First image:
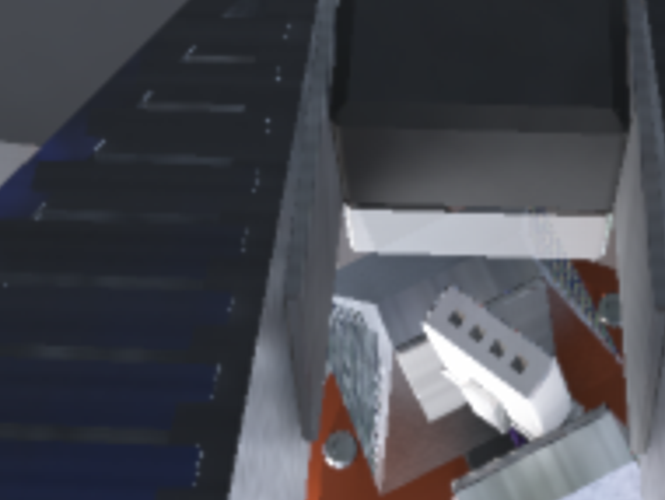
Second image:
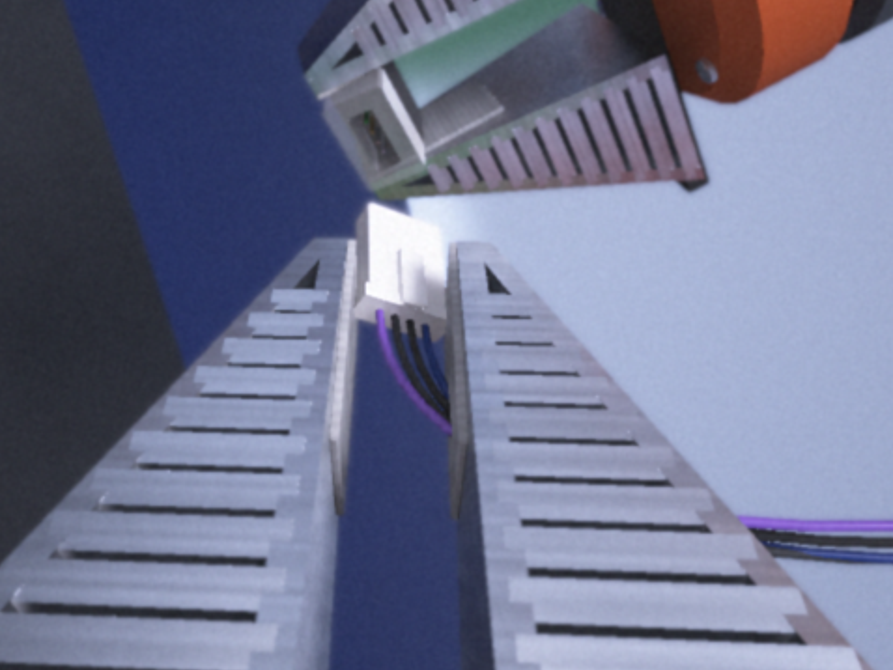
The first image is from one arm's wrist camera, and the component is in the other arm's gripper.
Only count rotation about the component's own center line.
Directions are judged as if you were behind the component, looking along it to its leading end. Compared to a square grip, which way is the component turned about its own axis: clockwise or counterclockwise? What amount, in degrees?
Clockwise, 28°
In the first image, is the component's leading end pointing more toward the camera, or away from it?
Toward
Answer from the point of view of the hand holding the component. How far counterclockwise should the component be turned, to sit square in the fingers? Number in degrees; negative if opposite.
28
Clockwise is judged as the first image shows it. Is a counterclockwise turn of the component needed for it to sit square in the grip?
No
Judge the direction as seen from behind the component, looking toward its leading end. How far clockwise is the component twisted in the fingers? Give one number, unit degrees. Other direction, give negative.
28
